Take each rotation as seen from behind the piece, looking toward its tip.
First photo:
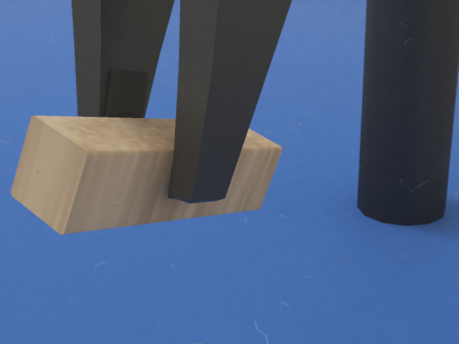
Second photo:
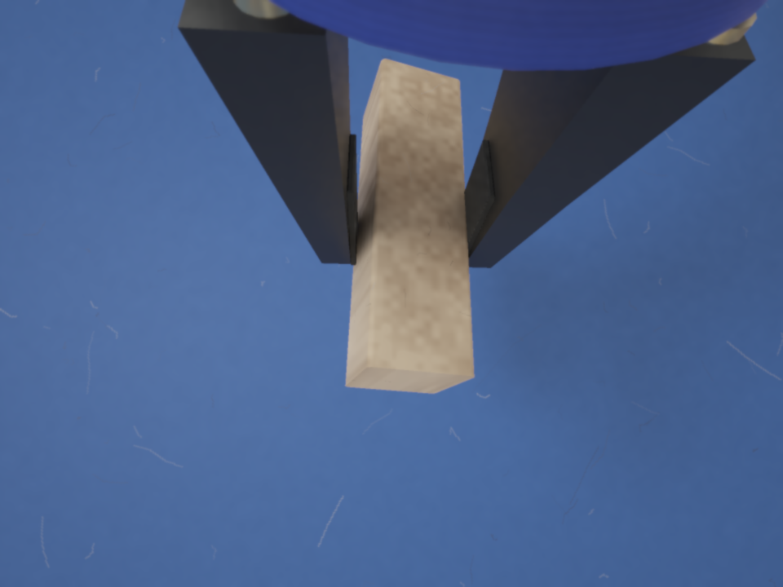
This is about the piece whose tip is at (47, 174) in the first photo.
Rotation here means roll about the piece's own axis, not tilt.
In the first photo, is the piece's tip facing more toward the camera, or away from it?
Toward

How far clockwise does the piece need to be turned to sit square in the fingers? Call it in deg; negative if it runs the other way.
13
